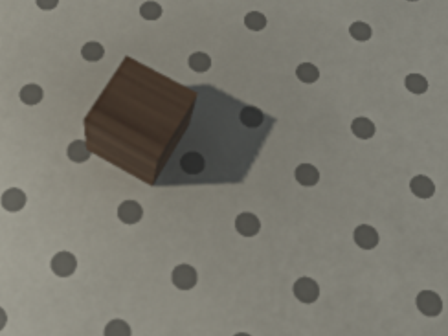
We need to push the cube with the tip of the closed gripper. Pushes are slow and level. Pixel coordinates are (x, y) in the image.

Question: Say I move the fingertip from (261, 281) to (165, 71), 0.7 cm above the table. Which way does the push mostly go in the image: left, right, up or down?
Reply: up

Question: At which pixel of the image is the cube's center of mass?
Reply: (139, 122)

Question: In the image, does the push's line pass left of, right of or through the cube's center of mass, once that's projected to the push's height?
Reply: Right of it

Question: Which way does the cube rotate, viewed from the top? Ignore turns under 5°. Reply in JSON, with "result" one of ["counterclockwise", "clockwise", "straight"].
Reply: {"result": "counterclockwise"}
